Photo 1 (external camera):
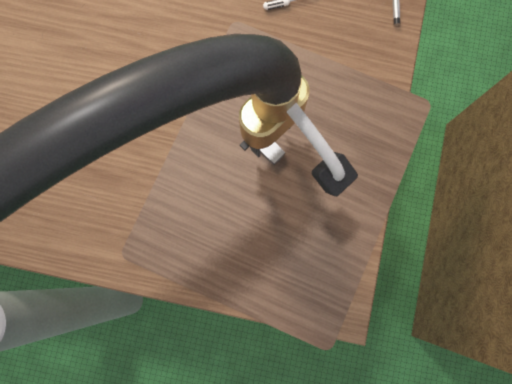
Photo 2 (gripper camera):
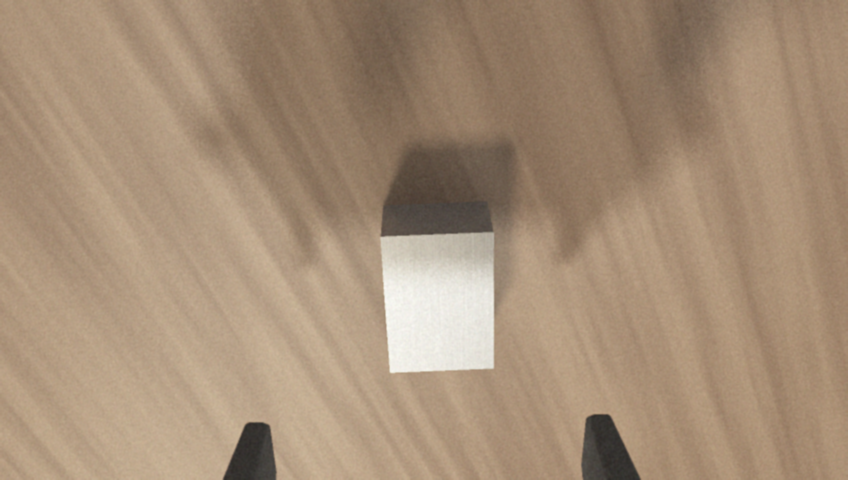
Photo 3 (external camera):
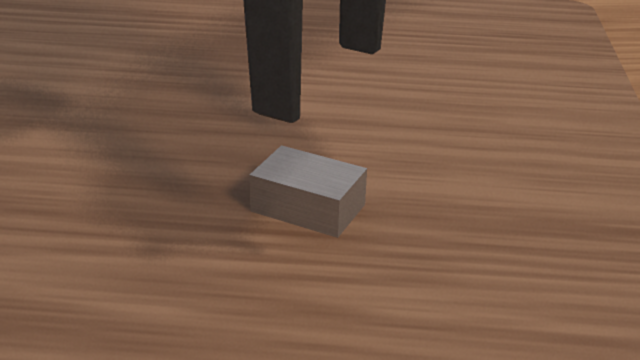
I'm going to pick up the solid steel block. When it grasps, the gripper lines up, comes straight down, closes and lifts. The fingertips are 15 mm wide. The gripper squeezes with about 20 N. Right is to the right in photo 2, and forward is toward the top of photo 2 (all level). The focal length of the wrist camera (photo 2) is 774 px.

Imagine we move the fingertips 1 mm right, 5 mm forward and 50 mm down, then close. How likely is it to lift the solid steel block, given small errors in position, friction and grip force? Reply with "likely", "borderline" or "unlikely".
likely

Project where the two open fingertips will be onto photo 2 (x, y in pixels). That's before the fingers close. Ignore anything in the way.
(309, 284) and (545, 279)

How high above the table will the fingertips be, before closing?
4 mm

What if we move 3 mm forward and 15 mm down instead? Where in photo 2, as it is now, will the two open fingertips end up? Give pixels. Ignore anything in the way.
(284, 382) and (569, 375)
